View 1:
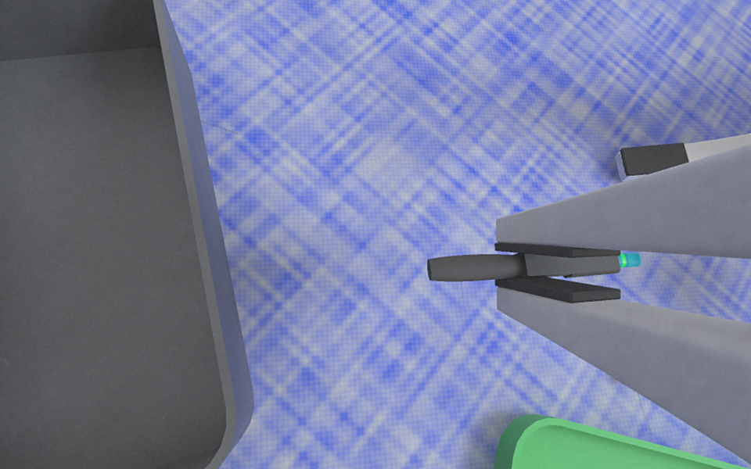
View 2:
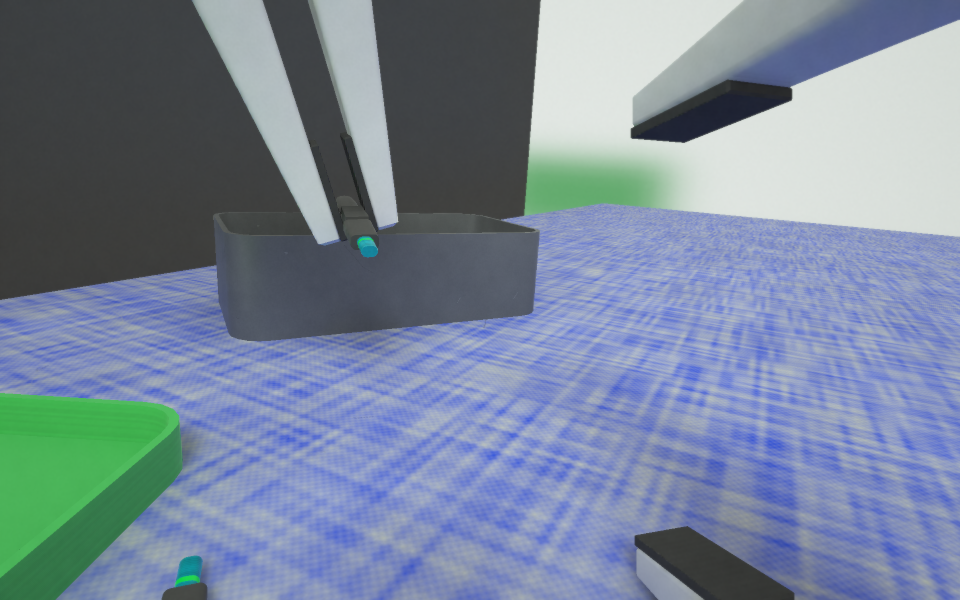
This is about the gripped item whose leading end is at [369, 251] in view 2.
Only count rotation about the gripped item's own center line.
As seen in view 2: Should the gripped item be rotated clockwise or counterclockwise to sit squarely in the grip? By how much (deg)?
counterclockwise, 14.1°
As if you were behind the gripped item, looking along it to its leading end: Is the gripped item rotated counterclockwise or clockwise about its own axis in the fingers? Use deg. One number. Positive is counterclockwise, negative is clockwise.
14.1
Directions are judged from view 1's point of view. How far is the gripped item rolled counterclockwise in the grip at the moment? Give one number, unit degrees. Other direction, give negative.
14.1
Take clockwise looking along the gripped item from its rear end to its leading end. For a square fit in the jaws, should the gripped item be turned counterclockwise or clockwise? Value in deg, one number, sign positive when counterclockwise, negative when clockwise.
-14.1
